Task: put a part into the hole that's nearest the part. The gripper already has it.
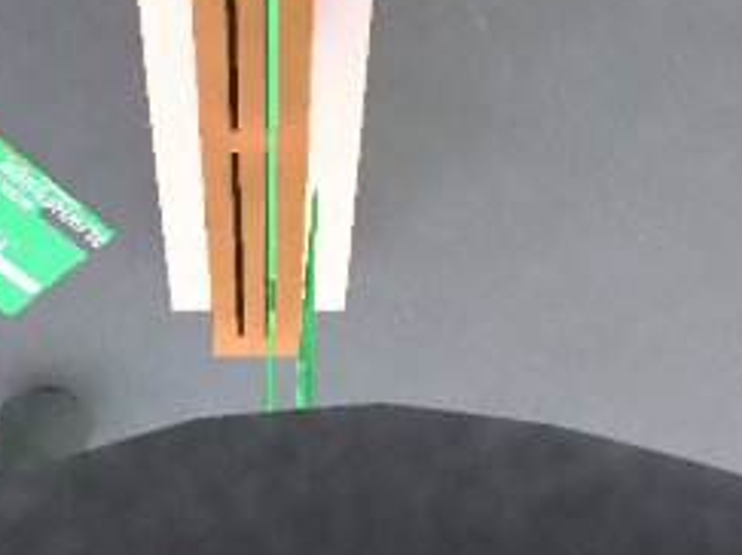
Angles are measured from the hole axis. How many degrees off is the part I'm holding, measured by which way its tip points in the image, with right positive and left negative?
3°
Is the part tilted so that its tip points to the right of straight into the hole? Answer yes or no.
yes
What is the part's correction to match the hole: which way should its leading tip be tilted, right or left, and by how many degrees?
Left, 3 degrees
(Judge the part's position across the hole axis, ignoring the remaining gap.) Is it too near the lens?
Yes
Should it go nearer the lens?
No
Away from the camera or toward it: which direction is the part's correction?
Away from the camera.
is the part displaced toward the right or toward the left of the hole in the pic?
toward the right
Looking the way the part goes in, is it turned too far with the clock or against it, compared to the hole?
With it
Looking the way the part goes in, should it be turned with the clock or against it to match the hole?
Against it
